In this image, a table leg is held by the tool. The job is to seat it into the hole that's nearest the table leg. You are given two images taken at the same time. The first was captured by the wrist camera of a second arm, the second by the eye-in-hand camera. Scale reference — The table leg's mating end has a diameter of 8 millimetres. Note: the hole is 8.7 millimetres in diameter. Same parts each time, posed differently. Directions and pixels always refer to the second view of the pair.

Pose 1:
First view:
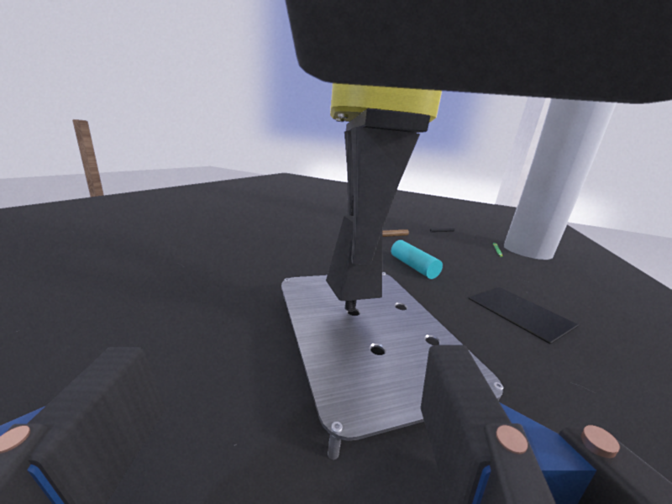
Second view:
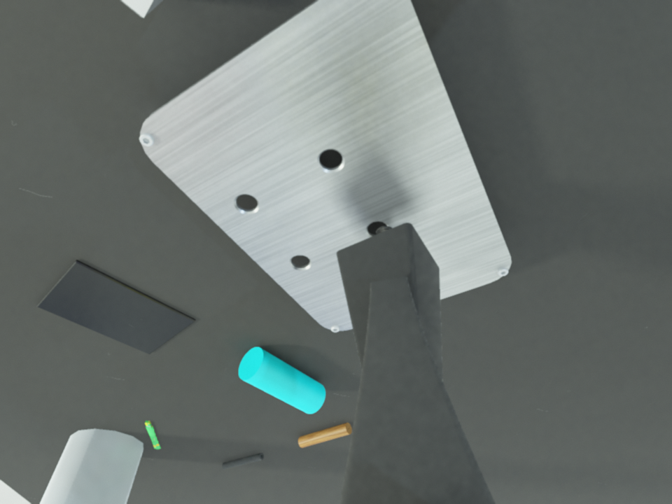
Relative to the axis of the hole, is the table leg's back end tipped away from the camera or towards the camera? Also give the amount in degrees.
1.9 degrees away
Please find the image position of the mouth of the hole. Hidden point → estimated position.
[377, 230]
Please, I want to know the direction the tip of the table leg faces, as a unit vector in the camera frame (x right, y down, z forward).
[0.01, -0.73, 0.68]

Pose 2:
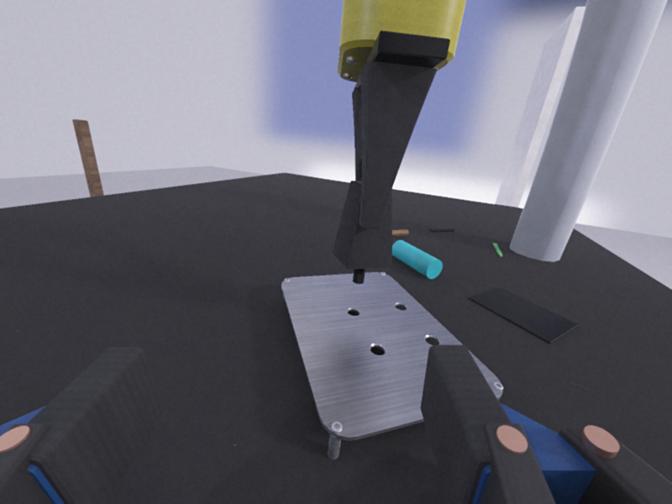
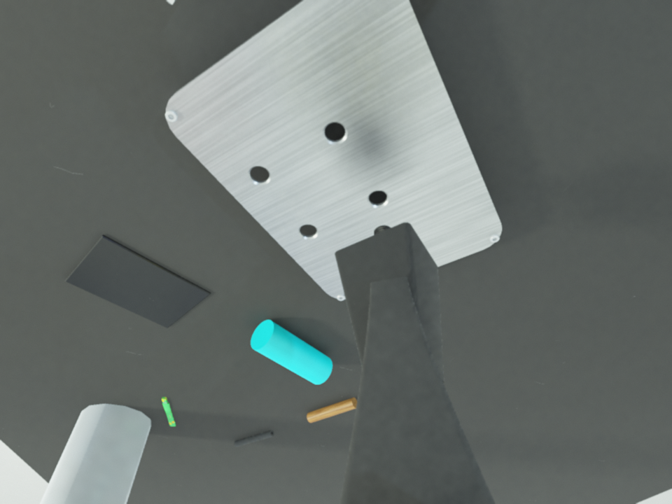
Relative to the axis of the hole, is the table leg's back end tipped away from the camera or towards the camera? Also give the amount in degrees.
2.7 degrees away
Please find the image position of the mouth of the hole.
[378, 199]
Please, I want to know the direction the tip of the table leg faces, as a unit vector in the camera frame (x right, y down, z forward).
[-0.02, -0.74, 0.68]

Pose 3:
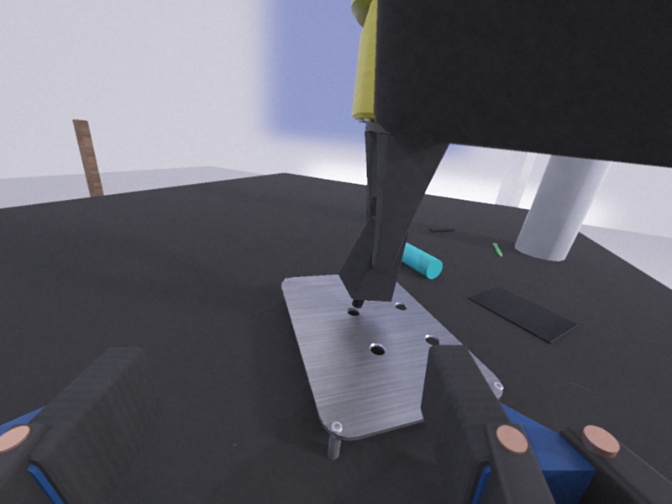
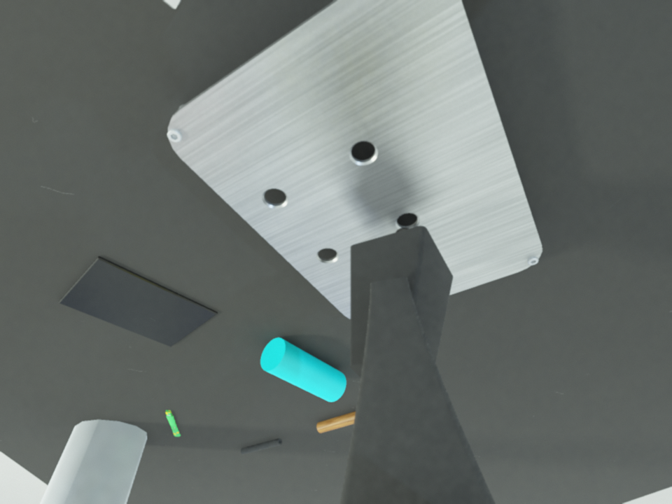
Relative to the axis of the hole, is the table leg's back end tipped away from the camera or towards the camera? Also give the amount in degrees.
3.6 degrees towards
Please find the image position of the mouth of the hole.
[407, 222]
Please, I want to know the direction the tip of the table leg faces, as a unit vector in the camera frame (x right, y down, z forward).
[0.19, -0.72, 0.67]
